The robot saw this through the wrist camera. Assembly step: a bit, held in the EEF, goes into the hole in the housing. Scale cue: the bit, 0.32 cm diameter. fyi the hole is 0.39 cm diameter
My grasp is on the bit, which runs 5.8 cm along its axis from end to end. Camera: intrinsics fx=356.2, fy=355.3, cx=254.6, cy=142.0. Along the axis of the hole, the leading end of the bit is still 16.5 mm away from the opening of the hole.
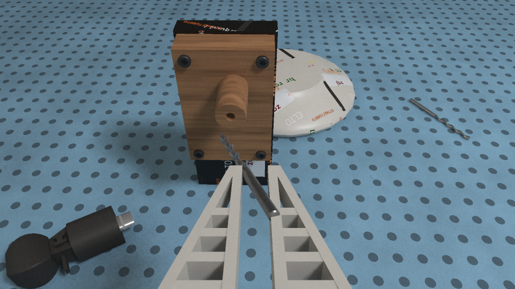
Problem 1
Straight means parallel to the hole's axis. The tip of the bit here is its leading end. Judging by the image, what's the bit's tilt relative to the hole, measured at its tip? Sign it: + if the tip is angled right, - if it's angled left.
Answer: -15.6°
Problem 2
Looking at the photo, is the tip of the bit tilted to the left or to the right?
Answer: To the left.
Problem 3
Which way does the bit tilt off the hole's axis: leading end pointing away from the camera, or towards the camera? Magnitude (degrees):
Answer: away, 23.7 deg
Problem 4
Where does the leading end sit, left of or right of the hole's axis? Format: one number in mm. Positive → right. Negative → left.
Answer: -2.4
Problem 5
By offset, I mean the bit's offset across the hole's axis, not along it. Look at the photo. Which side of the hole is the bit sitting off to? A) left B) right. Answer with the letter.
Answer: A
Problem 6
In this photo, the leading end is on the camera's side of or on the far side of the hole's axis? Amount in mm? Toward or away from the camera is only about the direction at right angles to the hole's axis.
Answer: camera's side, 3.8 mm
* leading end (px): (222, 135)
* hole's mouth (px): (230, 116)
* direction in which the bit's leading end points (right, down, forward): [-0.30, -0.36, 0.88]
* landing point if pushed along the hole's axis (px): (225, 109)
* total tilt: 28.1 deg
